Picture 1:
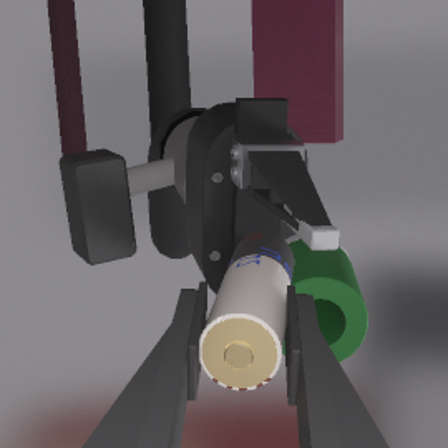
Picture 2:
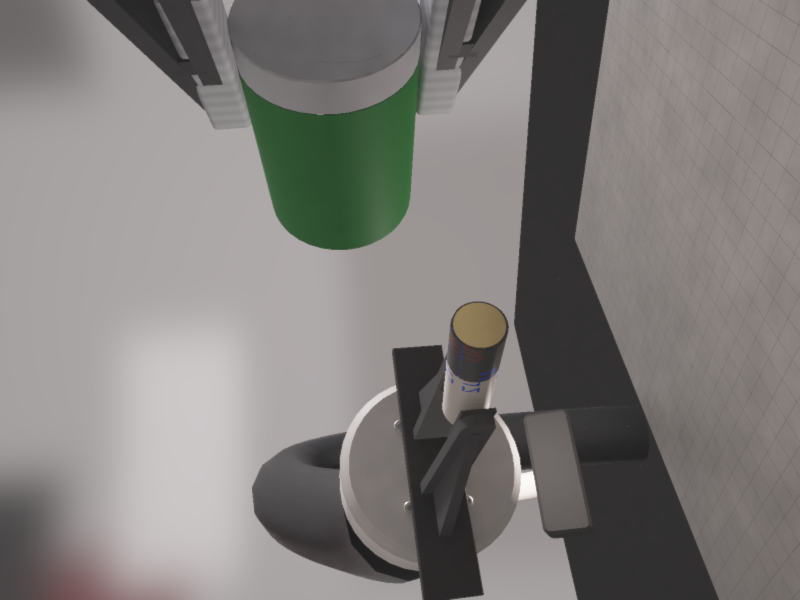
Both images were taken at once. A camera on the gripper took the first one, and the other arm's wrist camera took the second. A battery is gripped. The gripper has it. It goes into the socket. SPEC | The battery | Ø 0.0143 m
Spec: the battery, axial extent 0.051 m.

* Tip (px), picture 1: (263, 261)
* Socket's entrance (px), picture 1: (318, 323)
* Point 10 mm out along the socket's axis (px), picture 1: (321, 339)
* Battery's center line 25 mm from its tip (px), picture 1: (253, 299)
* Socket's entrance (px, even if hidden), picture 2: (341, 193)
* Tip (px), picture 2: (479, 324)
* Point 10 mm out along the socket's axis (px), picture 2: (344, 222)
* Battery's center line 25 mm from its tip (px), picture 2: (471, 371)
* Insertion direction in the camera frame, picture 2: [0.02, -0.48, -0.87]
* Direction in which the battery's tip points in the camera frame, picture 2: [-0.03, -0.56, -0.83]
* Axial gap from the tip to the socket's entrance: 32.2 mm
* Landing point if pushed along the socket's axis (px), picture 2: (502, 251)
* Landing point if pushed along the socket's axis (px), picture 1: (263, 219)

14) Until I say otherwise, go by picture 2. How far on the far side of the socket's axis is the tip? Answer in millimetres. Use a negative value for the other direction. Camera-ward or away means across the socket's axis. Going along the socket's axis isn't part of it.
-10.8

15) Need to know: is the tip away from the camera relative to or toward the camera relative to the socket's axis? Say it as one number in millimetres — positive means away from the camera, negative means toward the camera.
-10.8

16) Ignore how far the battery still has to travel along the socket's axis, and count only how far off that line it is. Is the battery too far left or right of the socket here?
right

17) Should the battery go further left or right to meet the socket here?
left

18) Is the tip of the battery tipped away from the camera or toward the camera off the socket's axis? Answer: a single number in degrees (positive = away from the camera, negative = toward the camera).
4.5

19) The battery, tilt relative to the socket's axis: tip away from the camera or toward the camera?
Away

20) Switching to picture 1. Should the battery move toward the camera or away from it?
away

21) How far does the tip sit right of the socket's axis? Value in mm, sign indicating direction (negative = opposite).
-12.4

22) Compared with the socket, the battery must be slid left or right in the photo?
Right
